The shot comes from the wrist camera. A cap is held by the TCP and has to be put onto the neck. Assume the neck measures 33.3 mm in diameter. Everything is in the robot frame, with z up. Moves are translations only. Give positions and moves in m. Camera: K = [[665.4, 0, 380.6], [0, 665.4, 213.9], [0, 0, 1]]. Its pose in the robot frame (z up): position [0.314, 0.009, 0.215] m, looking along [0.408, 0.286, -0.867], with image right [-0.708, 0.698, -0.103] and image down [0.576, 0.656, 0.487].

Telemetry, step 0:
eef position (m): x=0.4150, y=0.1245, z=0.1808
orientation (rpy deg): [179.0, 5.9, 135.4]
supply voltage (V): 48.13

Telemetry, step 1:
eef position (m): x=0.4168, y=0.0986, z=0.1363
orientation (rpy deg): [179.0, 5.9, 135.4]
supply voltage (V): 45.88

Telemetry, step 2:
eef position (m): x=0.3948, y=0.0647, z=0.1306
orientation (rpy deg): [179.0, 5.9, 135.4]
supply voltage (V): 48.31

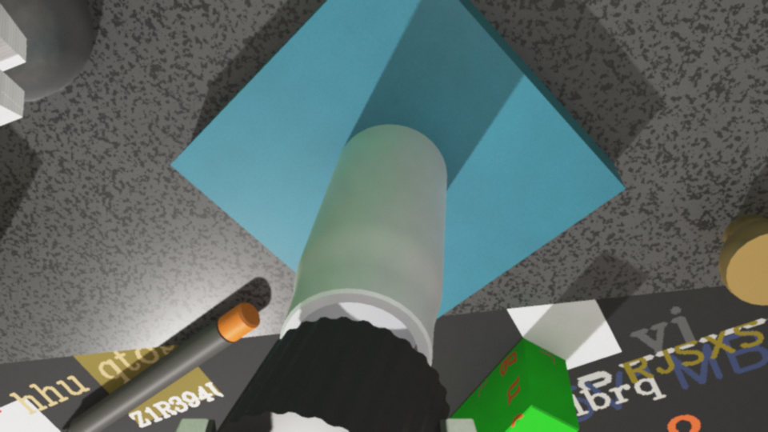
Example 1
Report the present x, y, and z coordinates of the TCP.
x=0.3948, y=0.0647, z=0.1306
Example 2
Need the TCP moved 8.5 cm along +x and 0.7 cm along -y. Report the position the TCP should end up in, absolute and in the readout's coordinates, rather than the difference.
x=0.4798, y=0.0577, z=0.1306
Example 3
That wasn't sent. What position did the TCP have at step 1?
x=0.4168, y=0.0986, z=0.1363
